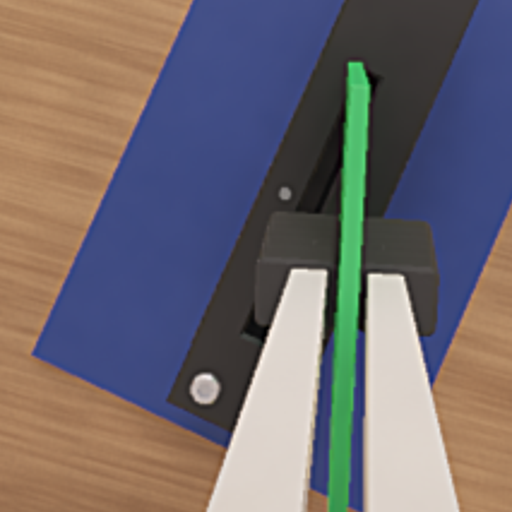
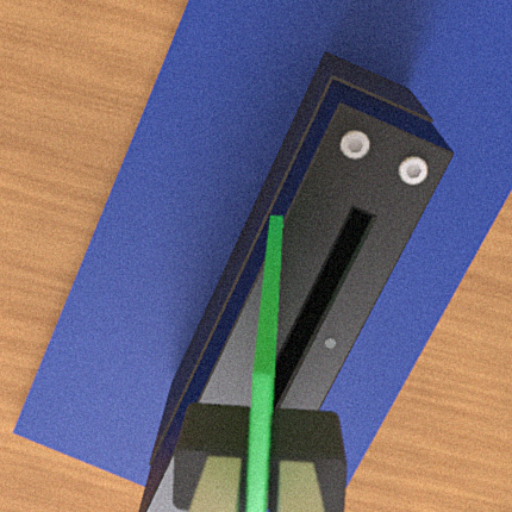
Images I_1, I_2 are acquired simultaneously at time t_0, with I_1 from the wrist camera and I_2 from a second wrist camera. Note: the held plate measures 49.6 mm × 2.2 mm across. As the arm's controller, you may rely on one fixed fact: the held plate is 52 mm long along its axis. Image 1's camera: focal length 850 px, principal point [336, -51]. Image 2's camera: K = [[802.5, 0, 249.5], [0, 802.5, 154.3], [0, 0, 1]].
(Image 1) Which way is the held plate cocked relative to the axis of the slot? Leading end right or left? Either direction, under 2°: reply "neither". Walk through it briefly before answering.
Leading end at [347, 203]
50 mm back along its center line: [348, 296]
If it were straight, that would be at [344, 305]
The difference has a component of 4.5 px right
At about 8.49 px/mm, that's 4.5 / 8.49 = 0.5 mm
Its back end leans asin(0.5 / 50) = 1° that way, so its leading end points left
Answer: neither

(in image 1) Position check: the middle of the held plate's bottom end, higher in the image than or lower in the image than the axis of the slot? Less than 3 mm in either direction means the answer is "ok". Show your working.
Leading end at [347, 203], slot at [312, 206]
Gap along the axis ≈ 2.1 mm
Pushed straight in, it lands at [347, 200]
Its miss has a component of 5.7 px up in the image
Scale that way ≈ 5.67 px/mm
Offset = 5.7 / 5.67 = 1.0 mm
Answer: ok

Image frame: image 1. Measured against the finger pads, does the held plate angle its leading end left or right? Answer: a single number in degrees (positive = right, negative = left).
-1

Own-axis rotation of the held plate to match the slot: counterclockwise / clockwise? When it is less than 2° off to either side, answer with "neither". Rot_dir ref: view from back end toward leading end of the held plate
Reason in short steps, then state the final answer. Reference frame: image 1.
Across its leading end, its midline runs from [341, 203] to [354, 203]
Matched to the slot, that would run from [341, 200] to [353, 206]
So it's rolled about 21° counterclockwise
Answer: clockwise

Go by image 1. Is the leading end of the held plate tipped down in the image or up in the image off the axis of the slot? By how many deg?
down, 1°

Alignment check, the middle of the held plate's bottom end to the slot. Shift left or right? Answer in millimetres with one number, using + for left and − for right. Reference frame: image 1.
6.3
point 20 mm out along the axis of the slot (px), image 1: [305, 237]
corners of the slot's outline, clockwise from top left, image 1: [361, 70], [380, 79], [262, 343], [243, 334]
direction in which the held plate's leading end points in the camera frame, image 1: [0.01, 0.08, 1.00]
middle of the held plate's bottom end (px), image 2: [270, 341]
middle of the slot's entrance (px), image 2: [304, 331]
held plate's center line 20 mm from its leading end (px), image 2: [265, 402]
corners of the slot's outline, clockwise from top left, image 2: [354, 209], [373, 217], [258, 442], [241, 435]
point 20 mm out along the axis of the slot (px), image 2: [305, 388]
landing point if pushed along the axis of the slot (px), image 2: [270, 335]

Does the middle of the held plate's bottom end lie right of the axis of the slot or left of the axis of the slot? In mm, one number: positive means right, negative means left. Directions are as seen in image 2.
-6.3

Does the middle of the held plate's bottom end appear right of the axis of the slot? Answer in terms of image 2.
no
